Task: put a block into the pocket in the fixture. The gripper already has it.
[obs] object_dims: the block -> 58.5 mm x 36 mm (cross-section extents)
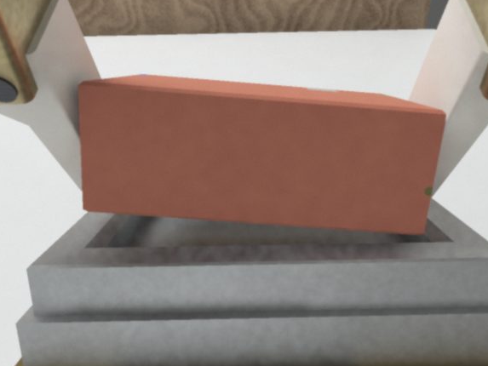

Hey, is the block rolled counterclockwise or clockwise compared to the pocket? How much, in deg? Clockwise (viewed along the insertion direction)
clockwise, 1°

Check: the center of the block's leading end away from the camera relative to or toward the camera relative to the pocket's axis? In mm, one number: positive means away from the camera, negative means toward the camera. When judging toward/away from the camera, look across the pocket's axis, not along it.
-4.8

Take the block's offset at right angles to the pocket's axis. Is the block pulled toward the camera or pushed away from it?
pulled

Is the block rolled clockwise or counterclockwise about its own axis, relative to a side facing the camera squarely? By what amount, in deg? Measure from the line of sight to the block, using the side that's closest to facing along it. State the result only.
counterclockwise, 1°

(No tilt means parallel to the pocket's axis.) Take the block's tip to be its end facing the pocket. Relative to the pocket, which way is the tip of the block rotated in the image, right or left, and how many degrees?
Left, 5 degrees

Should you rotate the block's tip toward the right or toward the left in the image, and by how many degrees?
Toward the right, 5°
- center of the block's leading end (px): [256, 193]
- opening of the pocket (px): [267, 204]
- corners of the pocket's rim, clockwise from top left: [149, 182], [377, 179], [438, 237], [99, 243]
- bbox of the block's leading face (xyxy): [87, 163, 418, 235]
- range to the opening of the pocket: 9.6 cm
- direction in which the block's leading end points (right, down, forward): [-0.08, 0.96, 0.27]
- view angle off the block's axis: 72°
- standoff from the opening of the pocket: 4.3 mm
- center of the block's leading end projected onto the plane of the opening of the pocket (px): [256, 212]
